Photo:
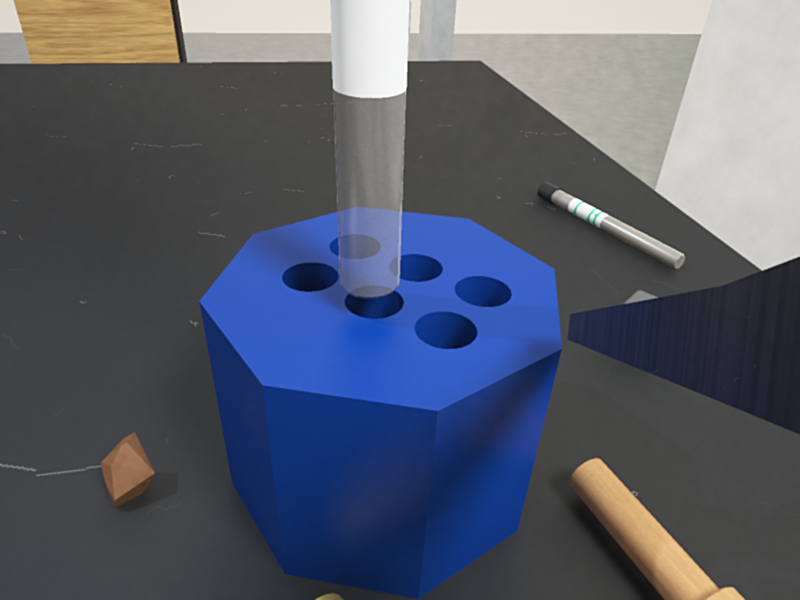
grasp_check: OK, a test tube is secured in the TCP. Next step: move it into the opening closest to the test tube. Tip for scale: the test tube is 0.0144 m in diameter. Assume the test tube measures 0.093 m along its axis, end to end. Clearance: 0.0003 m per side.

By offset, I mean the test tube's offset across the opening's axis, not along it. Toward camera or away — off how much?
2.2 mm toward the camera.

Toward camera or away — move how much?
2.2 mm away from the camera.

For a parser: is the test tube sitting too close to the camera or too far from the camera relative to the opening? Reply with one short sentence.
It is too close to the camera.

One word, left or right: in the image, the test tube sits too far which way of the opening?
left
